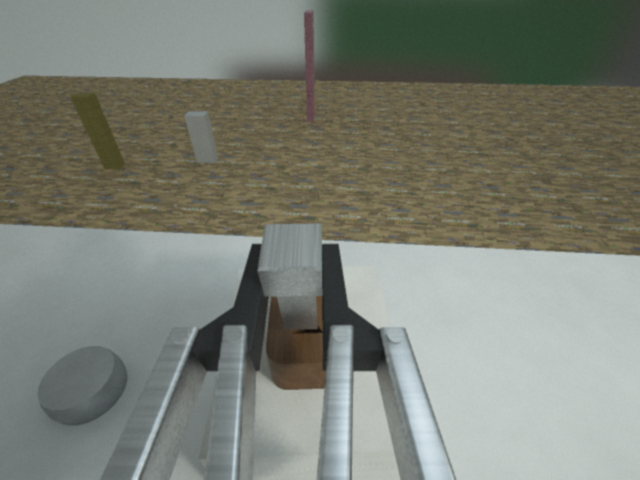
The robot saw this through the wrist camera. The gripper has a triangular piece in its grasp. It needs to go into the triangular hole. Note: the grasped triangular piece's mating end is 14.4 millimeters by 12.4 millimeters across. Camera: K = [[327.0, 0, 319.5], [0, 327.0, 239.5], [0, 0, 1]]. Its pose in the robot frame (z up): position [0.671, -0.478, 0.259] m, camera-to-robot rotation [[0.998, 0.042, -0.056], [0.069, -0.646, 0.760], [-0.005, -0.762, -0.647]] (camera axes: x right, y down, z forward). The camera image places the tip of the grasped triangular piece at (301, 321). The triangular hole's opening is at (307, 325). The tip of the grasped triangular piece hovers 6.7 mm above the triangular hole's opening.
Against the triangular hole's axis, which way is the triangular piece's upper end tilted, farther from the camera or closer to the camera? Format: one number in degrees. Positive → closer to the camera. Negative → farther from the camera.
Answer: +9

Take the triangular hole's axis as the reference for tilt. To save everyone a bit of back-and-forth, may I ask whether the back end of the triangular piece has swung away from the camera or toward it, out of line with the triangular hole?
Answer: Toward

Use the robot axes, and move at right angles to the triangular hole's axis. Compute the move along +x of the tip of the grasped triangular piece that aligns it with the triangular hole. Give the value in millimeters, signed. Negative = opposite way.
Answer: +2.0

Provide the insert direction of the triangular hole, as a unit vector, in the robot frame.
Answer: [0.00, 0.00, -1.00]

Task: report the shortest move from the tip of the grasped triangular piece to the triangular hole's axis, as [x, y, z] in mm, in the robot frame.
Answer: [2.0, 2.7, 0.0]

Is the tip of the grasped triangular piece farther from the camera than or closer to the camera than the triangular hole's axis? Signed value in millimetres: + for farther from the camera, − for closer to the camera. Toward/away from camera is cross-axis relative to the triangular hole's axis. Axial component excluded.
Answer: -2.3

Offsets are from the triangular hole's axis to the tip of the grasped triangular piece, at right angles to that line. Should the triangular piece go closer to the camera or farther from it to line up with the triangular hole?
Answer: Farther

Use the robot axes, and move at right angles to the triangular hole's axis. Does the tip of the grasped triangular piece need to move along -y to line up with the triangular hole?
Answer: No

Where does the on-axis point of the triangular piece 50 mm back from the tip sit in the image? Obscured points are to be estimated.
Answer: (292, 250)

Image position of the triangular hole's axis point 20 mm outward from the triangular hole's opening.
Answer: (305, 297)

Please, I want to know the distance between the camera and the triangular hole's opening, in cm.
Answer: 15.6 cm

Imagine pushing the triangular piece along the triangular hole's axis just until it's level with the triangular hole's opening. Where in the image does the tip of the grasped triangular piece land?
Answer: (302, 330)

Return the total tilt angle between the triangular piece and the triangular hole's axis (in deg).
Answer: 9°
